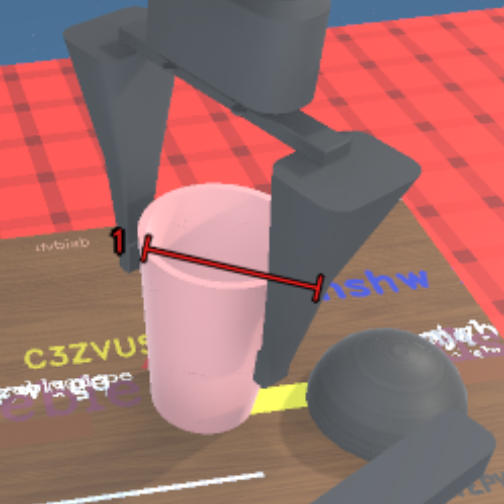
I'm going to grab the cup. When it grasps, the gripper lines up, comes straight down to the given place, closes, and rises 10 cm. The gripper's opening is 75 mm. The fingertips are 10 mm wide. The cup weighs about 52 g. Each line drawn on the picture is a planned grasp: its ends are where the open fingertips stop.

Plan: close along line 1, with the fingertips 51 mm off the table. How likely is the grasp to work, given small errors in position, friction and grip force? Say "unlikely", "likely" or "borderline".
unlikely
